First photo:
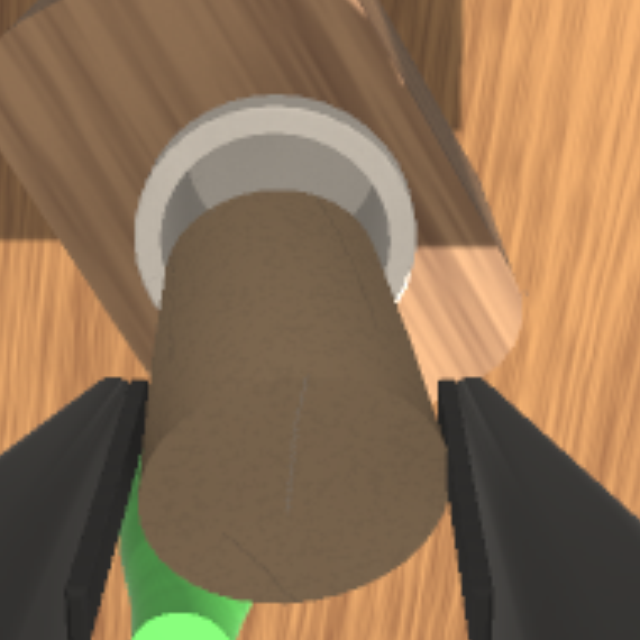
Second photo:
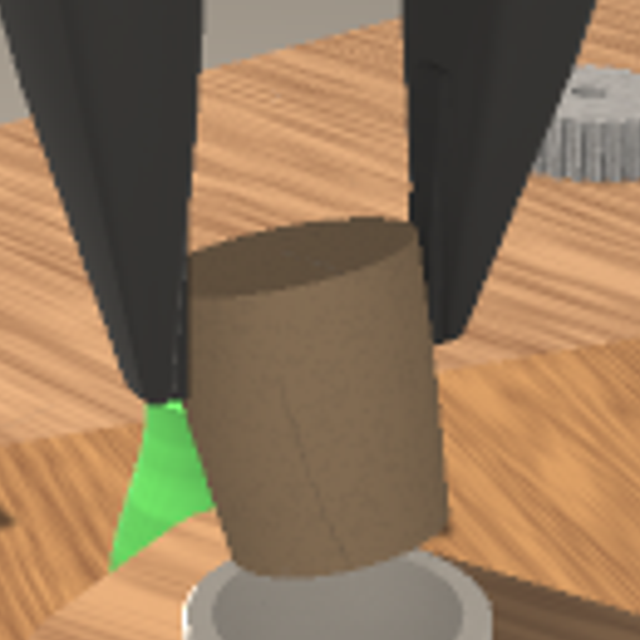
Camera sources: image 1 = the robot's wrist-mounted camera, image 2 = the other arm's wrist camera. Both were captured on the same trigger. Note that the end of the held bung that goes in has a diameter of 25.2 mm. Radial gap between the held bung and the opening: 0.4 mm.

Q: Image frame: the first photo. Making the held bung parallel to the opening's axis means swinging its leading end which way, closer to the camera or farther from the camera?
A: Farther
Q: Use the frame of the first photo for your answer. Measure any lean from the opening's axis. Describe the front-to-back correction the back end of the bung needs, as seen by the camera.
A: Leaning toward the camera
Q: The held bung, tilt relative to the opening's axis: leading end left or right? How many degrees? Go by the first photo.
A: Left, 7°
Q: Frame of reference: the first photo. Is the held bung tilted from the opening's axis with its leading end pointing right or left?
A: Left
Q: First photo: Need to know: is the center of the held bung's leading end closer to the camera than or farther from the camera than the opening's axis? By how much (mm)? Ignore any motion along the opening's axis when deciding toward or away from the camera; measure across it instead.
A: 0.0 mm
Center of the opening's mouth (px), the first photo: [275, 242]
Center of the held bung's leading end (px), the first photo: [272, 278]
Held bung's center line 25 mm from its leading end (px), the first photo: [292, 458]
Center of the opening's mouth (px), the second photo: [338, 611]
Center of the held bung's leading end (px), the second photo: [340, 531]
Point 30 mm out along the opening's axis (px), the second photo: [343, 347]
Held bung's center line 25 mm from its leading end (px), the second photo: [291, 297]
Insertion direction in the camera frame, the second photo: [-0.04, 0.91, 0.41]
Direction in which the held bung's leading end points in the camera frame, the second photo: [0.18, 0.94, 0.28]
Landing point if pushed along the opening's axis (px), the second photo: [338, 611]
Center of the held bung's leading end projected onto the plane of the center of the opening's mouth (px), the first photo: [275, 242]
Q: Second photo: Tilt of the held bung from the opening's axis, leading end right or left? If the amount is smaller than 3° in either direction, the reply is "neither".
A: Right
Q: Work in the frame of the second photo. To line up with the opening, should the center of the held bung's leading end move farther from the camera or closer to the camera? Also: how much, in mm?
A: 0.0 mm
